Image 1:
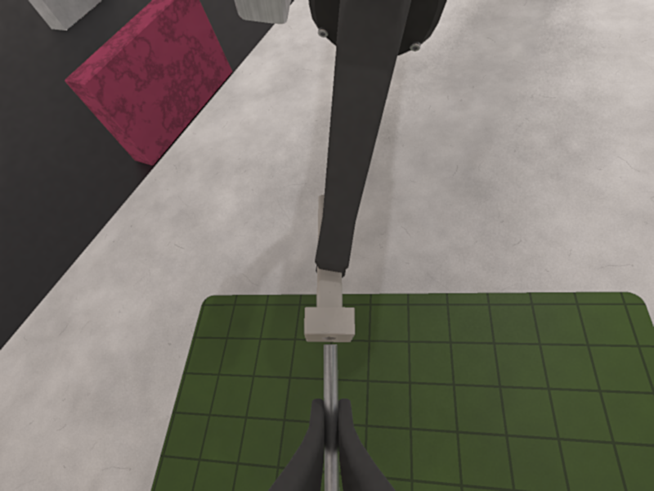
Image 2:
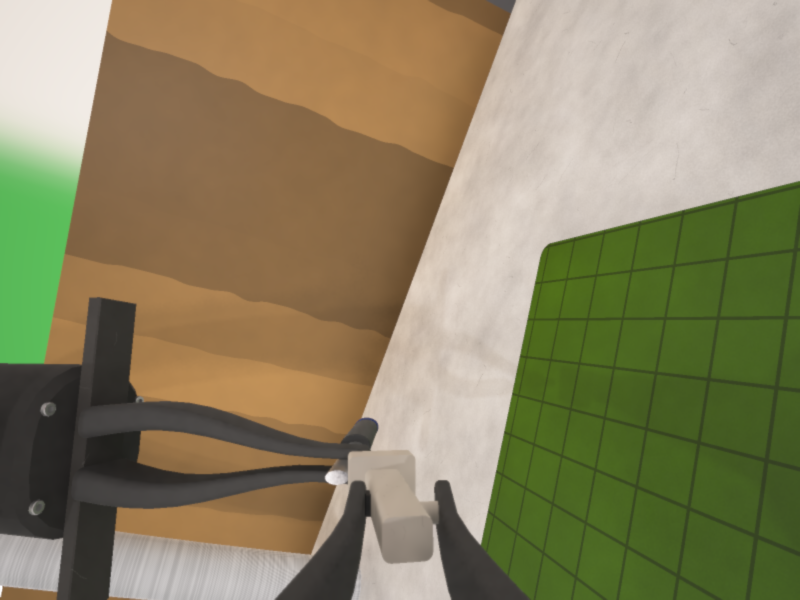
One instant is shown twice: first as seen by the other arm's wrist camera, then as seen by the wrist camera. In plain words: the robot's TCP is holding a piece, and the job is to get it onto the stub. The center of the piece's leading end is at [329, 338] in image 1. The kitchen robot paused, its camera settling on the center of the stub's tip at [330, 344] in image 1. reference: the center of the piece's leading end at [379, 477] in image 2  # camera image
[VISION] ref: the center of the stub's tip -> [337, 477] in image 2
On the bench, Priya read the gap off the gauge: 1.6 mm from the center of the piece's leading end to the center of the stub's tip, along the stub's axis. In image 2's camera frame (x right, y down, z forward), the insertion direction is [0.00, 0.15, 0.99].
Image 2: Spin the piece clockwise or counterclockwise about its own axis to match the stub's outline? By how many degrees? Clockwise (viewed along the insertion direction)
0.0°
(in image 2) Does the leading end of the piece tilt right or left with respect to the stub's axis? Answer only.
Left
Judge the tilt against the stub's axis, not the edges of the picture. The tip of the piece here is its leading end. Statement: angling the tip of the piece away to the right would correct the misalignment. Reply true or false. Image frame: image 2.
true
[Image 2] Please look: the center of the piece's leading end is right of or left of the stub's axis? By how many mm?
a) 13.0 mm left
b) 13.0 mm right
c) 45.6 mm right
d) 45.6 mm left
b
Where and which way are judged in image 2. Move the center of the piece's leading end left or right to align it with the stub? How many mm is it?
Left, 13.0 mm
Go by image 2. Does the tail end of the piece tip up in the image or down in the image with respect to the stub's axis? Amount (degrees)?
Down, 0.9°
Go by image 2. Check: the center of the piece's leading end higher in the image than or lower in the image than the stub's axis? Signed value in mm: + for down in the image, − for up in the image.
-0.3
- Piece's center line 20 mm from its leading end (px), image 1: [329, 281]
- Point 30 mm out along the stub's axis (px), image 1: [329, 248]
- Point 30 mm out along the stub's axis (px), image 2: [321, 504]
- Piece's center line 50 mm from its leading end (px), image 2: [406, 536]
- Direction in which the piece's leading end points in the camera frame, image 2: [-0.15, 0.13, 0.98]
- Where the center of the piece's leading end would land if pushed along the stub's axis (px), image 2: [379, 476]
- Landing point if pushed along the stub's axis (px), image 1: [329, 343]
